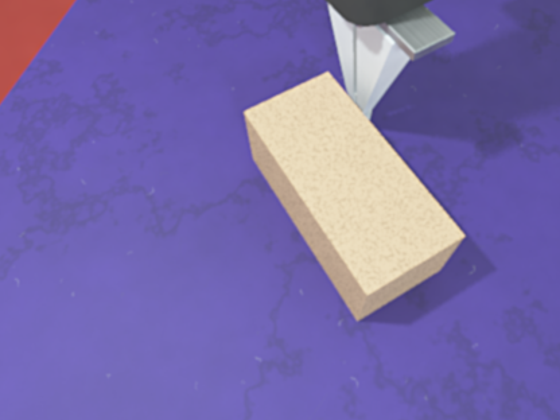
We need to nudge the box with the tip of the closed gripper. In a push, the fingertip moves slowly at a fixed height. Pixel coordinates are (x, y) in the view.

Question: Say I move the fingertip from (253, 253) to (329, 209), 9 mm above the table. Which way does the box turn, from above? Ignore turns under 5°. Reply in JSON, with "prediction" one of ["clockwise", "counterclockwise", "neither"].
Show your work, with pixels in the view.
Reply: In the view, it goes mostly right.
The center of mass is at (342, 191). Projected to the push's height, it's at (340, 204).
The push's line passes through the center of mass.
Pushing right, through the center of mass, slides it with almost no turn.
Answer: {"prediction": "neither"}
